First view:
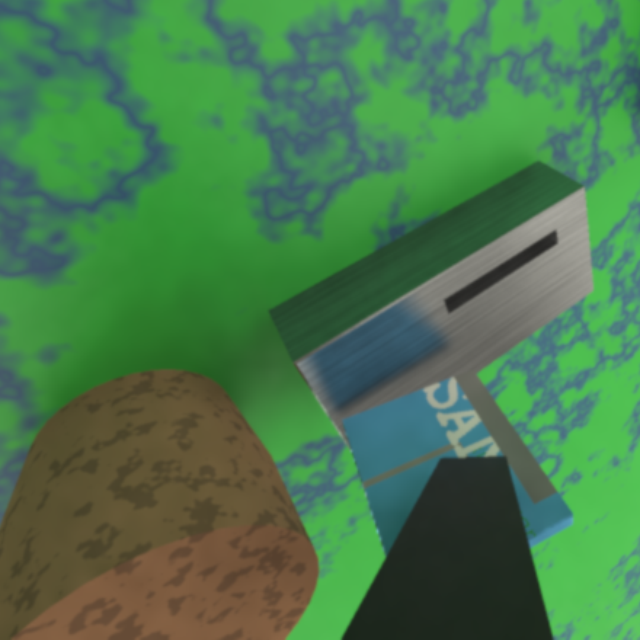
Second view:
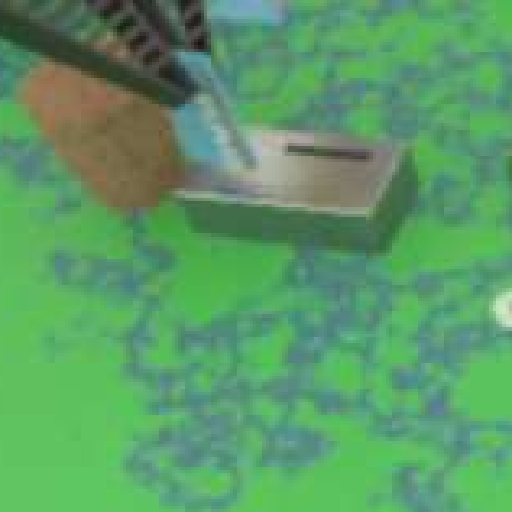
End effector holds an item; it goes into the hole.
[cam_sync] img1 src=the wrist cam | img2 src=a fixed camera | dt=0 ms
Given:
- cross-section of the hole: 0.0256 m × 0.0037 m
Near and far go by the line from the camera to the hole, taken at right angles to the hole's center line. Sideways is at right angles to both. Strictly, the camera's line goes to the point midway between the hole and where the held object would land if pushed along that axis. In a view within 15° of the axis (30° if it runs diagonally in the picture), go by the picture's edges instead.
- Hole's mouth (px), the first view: (504, 270)
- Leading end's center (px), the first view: (411, 397)
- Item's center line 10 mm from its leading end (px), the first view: (432, 438)
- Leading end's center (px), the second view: (225, 163)
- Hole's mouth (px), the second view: (327, 152)
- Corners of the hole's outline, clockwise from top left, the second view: (287, 143), (372, 152), (367, 161), (282, 153)
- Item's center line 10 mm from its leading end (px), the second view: (209, 130)
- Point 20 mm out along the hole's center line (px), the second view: (302, 89)
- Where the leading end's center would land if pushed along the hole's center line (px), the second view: (229, 172)
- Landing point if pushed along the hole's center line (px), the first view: (403, 386)

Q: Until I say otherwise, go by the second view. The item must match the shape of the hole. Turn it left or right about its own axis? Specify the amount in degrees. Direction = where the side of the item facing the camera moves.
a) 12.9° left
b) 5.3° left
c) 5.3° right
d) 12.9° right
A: d

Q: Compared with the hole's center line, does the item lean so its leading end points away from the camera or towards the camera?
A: Towards

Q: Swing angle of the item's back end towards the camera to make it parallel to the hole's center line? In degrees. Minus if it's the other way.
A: 8.9
